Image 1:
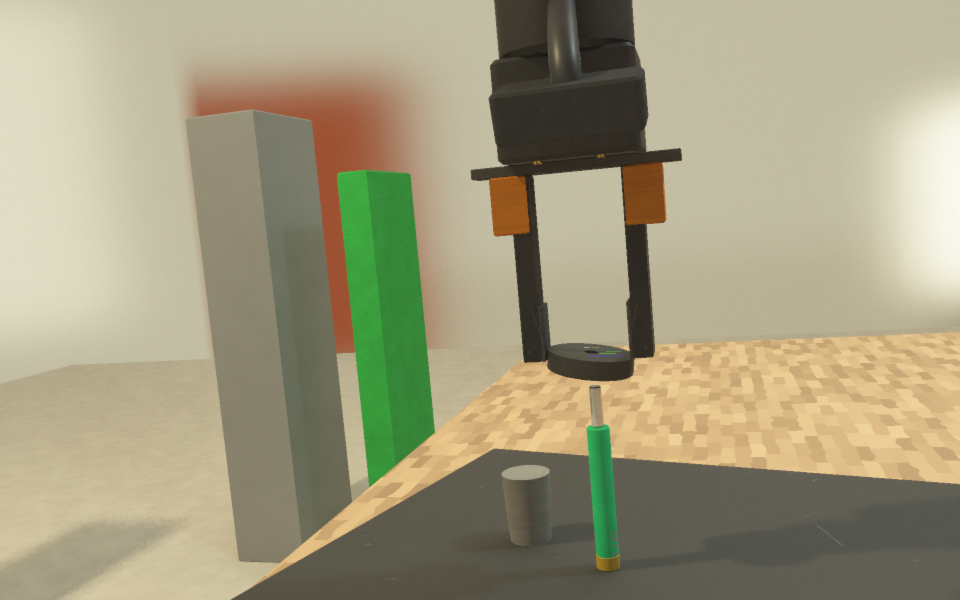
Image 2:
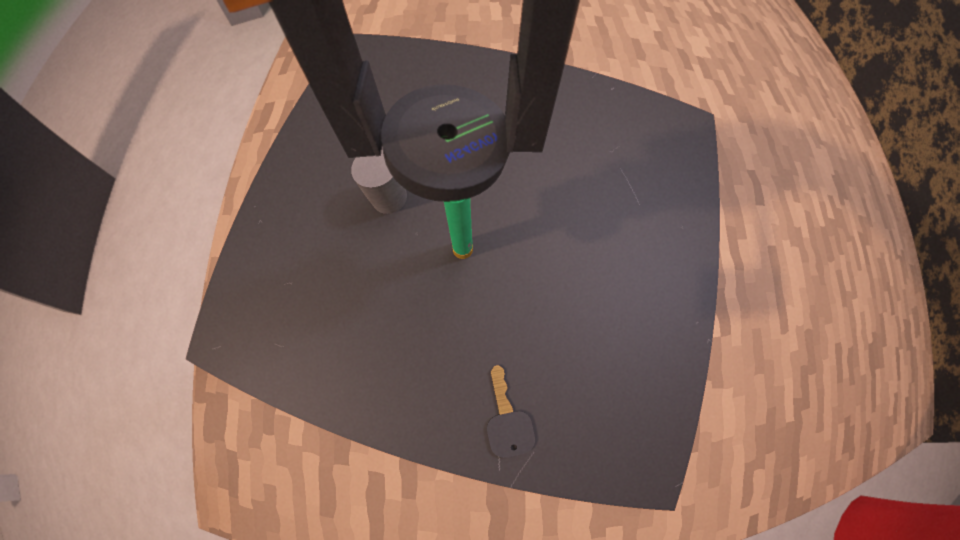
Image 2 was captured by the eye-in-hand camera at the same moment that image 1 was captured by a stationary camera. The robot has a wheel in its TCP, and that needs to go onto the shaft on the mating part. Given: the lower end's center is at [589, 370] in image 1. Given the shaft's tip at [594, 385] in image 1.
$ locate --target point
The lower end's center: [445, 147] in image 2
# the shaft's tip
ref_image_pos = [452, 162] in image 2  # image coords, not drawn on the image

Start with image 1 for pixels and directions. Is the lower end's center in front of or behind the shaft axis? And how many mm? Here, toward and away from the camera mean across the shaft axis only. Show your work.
Image 1: lower end at [589, 370], shaft at [594, 385]
Image 2: lower end at [445, 147], shaft at [452, 162]
Let g be the gap along the axis, d the offset away from image 1's camera, and s the offset to the right in image 1
s ≈ -2.1 mm
In image 1 it looks 8.6 mm out along the axis: 0.98 g + 0.21 d = 8.6
In image 2 it looks 6.3 mm out along the axis: 0.54 g + 0.84 d + 0.01 s = 6.3
Solving: g = 8.3 mm, d = 2.2 mm
So: 2.2 mm behind
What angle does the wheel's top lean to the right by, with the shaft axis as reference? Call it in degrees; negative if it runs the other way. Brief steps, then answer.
Lower end at [589, 370]
10 mm back along its center line: [591, 353]
If it were straight, that would be at [588, 353]
The difference has a component of 2.6 px to the right
At about 1.79 px/mm, that's 2.6 / 1.79 = 1.5 mm
Its top leans asin(1.5 / 10) = 9° that way, so its lower end points to the left
So: 9
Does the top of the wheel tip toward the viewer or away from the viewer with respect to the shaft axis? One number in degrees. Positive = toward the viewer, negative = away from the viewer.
2
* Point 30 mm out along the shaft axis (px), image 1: [590, 333]
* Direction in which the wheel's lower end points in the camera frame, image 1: [-0.05, 0.99, 0.15]
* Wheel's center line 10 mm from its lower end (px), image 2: [447, 132]
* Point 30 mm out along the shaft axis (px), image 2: [447, 116]
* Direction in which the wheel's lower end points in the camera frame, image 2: [-0.15, 0.27, 0.95]
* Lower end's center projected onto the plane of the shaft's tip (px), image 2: [446, 159]
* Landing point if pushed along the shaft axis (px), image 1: [591, 385]
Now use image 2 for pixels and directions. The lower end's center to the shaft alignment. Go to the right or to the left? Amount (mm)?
2.1 mm right
